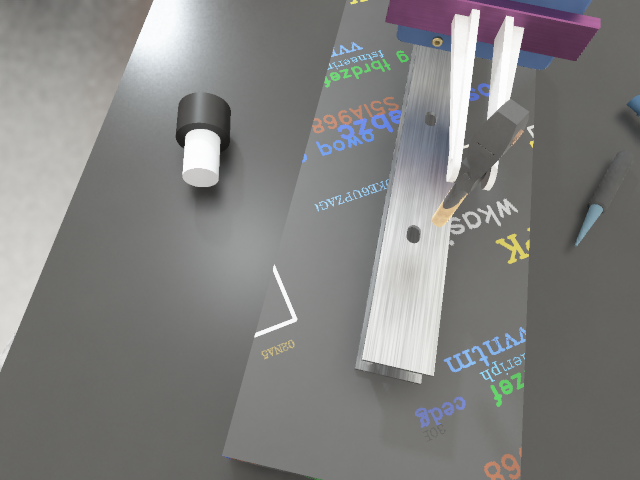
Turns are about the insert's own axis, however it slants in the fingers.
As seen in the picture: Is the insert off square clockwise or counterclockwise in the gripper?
Clockwise

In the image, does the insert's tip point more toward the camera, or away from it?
Away
